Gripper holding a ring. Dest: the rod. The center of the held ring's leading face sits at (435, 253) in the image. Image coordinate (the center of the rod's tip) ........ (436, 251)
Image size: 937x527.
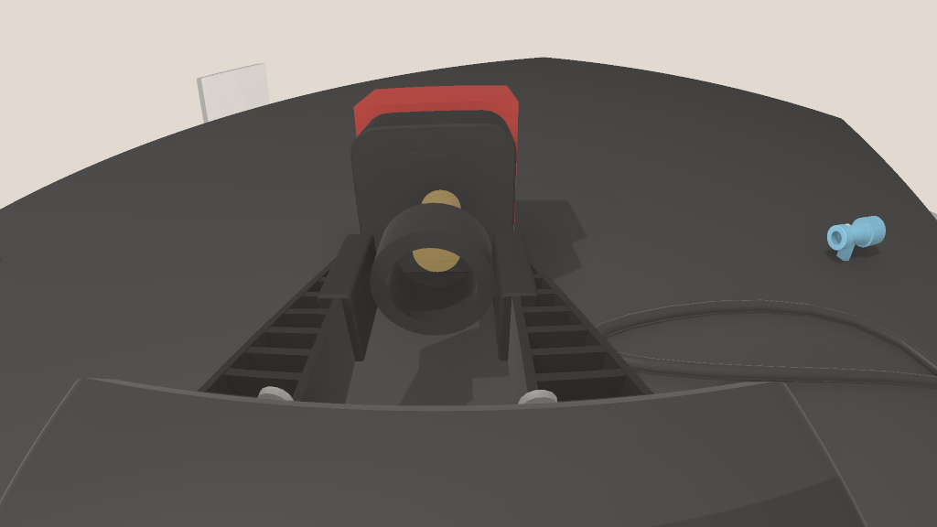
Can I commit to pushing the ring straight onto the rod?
Yes. It's lined up and straight, so push it straight on.
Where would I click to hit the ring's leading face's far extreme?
(431, 298)
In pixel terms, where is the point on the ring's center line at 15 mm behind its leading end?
(432, 284)
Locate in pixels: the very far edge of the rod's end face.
(434, 271)
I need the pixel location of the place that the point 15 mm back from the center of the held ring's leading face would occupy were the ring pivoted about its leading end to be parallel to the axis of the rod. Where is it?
(432, 284)
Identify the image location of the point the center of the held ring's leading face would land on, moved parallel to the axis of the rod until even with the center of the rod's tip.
(436, 248)
